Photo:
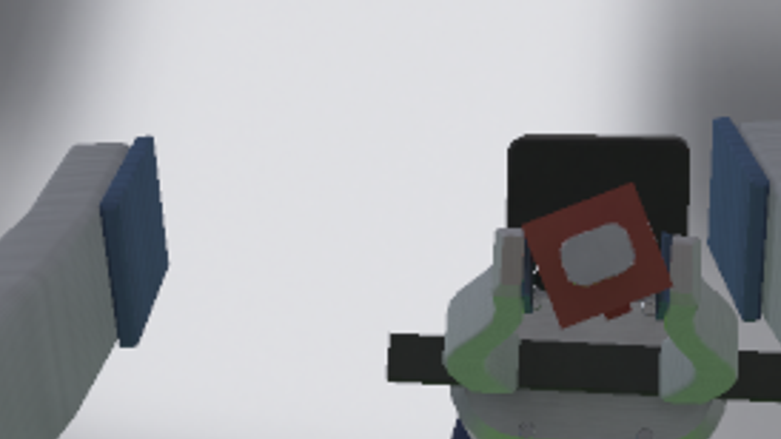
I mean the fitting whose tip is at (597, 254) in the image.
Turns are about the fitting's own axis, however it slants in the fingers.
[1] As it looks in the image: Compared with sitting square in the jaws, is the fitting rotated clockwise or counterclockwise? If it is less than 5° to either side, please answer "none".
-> Counterclockwise

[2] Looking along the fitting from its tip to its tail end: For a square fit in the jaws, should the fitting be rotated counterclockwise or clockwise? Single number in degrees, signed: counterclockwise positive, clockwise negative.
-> -24

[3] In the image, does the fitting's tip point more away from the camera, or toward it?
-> Toward

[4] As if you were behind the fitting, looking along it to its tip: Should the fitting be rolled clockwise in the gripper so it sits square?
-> No

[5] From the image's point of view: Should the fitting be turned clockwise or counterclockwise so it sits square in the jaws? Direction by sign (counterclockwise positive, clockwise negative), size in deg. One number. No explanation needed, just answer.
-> -24
